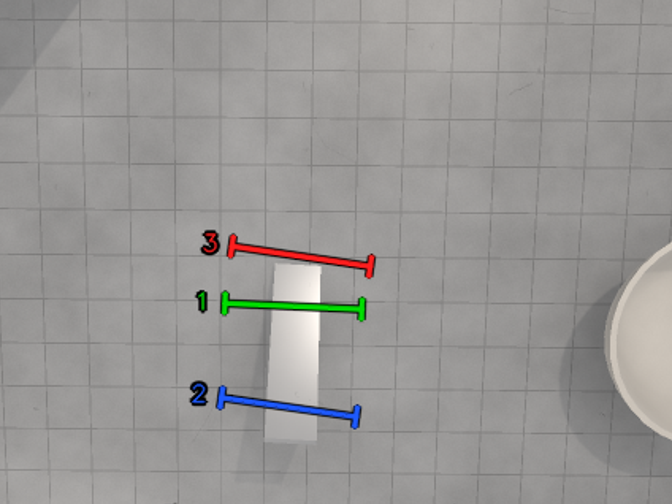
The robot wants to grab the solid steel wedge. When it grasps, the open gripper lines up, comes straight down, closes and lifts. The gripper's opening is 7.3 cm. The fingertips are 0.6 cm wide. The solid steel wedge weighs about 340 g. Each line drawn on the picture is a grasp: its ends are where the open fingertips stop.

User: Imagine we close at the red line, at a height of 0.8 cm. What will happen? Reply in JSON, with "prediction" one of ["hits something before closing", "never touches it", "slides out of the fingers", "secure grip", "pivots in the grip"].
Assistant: {"prediction": "never touches it"}
